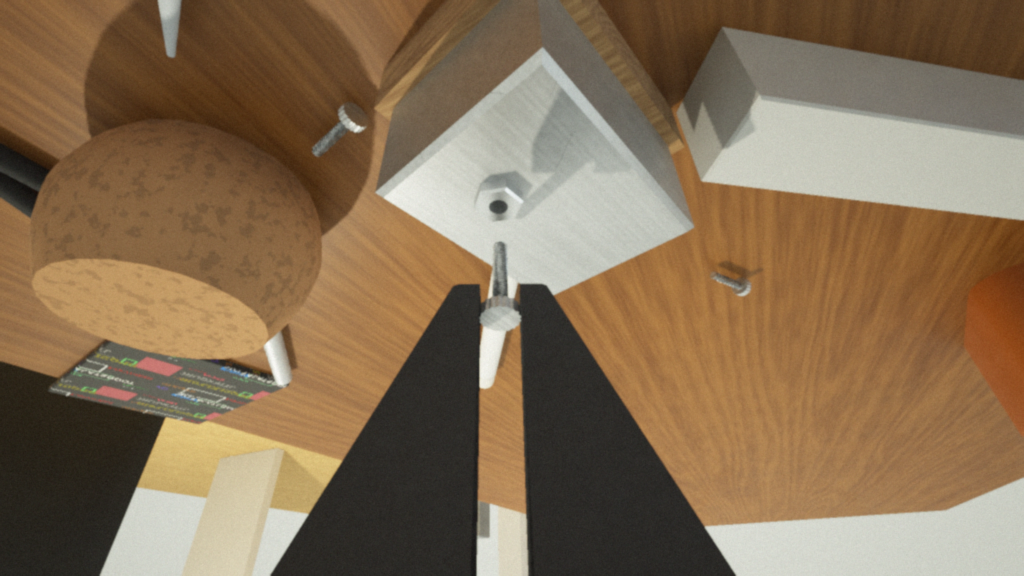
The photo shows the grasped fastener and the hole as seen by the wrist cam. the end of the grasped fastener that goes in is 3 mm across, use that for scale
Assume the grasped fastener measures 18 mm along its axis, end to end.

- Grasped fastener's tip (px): (500, 246)
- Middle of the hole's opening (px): (498, 207)
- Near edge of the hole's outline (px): (498, 200)
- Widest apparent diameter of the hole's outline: 20 px
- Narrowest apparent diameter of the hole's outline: 14 px
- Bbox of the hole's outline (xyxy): [488, 200, 508, 213]
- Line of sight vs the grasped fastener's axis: 44°
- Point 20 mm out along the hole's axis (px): (498, 299)
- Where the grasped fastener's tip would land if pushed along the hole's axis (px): (500, 238)
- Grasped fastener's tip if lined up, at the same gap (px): (498, 215)

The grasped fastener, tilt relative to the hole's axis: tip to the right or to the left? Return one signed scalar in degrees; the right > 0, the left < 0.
0

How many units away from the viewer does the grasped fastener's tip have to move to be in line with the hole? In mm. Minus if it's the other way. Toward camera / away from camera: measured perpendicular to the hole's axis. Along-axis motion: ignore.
-8.8

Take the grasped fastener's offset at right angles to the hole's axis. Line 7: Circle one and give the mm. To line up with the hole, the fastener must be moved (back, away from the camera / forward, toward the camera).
Forward, toward the camera, 8.8 mm

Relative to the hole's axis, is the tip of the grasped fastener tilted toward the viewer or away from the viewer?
Away

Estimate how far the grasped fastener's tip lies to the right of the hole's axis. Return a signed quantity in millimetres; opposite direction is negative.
0.3
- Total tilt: 7°
